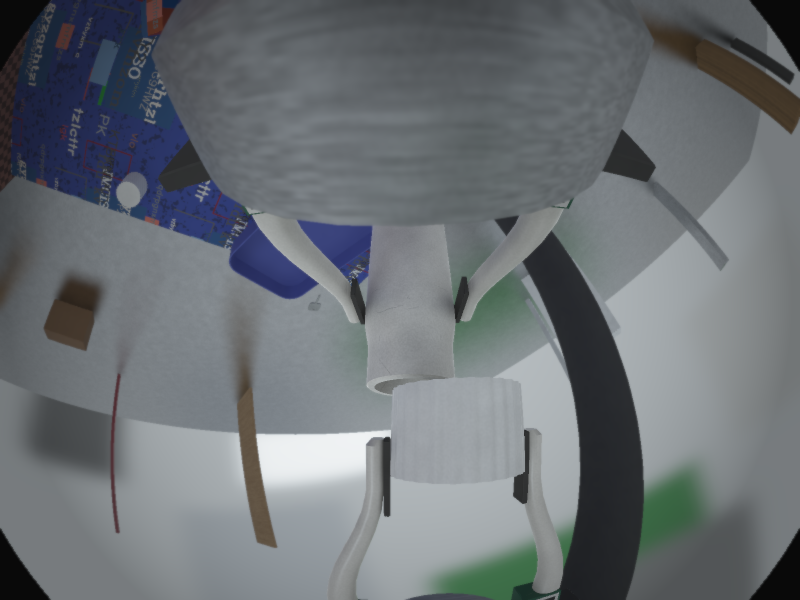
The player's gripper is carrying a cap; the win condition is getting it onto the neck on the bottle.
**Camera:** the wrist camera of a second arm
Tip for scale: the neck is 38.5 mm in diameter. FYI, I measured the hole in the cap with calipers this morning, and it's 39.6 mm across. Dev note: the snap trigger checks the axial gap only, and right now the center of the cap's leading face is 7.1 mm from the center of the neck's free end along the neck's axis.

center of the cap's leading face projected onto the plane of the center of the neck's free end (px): [455, 372]
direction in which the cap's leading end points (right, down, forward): [0.03, -0.88, 0.47]
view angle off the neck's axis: 76.2°
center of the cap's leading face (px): [456, 390]
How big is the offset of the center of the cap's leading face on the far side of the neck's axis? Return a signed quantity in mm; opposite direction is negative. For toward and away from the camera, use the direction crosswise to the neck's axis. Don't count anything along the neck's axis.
-21
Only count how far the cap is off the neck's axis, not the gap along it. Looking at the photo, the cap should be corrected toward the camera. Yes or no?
No
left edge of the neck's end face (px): [369, 388]
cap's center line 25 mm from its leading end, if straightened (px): [460, 460]
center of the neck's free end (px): [410, 388]
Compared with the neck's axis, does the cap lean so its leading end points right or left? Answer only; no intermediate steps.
right
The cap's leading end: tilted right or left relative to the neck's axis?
right
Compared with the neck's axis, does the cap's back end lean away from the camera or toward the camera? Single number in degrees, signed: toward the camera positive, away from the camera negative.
-3.3
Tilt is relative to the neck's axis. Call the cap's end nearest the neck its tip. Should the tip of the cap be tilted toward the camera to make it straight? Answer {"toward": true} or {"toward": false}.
{"toward": false}
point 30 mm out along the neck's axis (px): [411, 456]
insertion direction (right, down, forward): [0.00, -0.85, 0.52]
